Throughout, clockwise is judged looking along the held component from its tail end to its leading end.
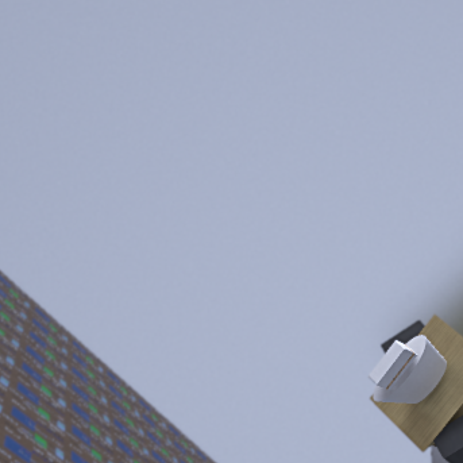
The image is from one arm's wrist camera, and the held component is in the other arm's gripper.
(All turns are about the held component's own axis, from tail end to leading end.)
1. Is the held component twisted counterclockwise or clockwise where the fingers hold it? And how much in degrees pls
Clockwise, 16 degrees
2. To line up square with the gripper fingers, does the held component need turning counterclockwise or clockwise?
Counterclockwise
